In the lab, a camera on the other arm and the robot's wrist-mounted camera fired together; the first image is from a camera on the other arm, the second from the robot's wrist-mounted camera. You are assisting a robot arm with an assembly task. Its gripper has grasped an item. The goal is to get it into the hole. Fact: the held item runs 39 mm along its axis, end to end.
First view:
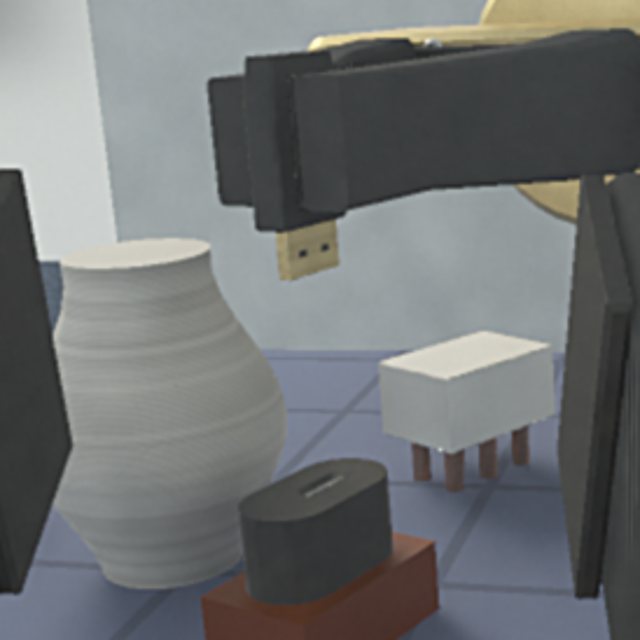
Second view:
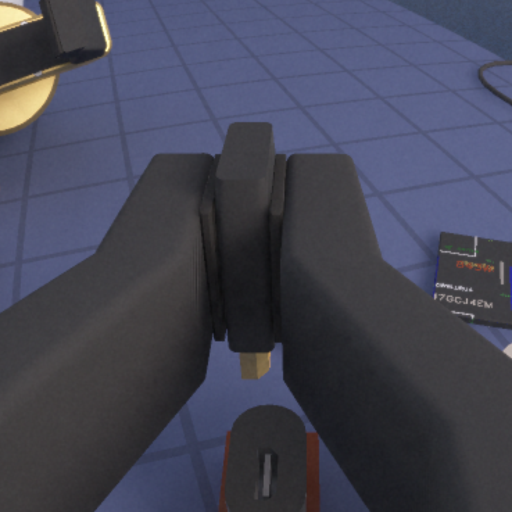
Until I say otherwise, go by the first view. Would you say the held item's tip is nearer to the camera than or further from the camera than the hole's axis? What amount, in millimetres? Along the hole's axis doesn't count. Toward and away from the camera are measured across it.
0 mm

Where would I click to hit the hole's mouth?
(324, 482)

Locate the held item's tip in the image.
(306, 272)

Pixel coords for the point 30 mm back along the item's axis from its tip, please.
(292, 106)

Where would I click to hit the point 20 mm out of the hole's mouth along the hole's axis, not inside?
(315, 381)

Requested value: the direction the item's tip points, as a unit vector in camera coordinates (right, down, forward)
[0.05, 0.96, 0.26]

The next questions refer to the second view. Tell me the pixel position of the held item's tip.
(257, 350)

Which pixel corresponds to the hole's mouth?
(266, 472)

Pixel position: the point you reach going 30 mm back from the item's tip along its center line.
(248, 204)

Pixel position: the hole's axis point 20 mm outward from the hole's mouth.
(262, 420)

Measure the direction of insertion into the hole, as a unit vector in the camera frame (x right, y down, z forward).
[-0.01, 0.82, 0.58]

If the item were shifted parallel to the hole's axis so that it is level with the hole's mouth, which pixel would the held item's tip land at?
(266, 473)

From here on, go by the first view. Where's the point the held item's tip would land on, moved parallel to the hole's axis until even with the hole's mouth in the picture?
(324, 481)
